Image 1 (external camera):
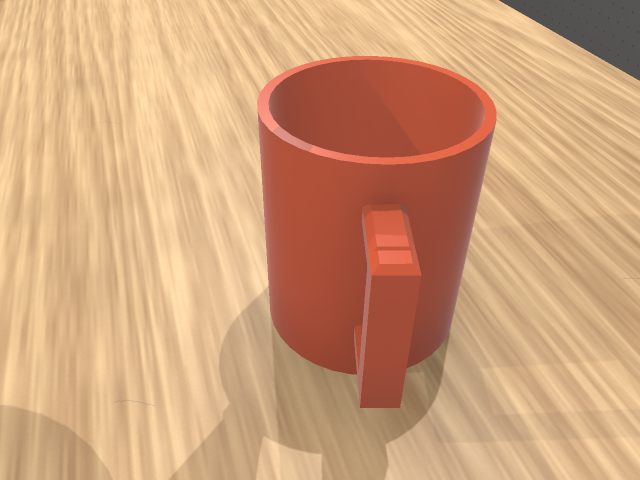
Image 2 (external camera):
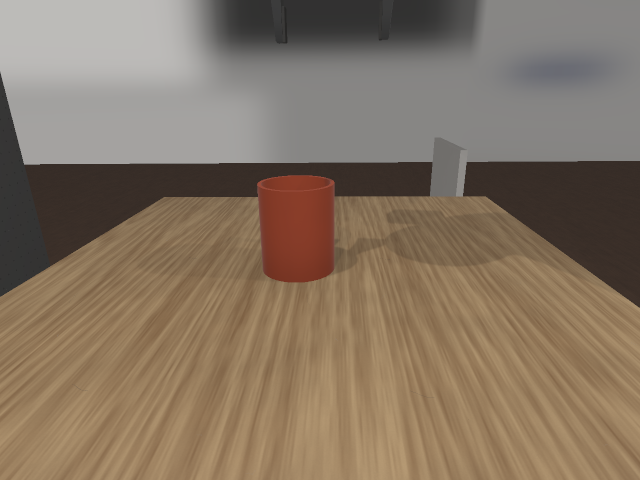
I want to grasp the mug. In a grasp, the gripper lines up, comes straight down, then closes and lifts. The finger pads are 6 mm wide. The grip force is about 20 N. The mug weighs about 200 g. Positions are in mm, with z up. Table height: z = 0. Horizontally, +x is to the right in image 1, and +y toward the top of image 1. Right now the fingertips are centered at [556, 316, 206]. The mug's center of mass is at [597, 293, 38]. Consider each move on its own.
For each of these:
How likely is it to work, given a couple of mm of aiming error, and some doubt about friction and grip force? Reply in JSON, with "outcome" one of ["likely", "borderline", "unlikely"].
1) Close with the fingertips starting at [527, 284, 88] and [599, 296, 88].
{"outcome": "borderline"}
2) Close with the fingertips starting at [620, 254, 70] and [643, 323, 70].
{"outcome": "unlikely"}
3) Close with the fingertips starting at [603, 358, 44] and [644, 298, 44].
{"outcome": "unlikely"}
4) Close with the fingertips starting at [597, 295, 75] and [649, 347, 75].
{"outcome": "likely"}
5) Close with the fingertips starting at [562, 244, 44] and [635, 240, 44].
{"outcome": "likely"}
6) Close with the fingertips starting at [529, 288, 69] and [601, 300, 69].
{"outcome": "likely"}
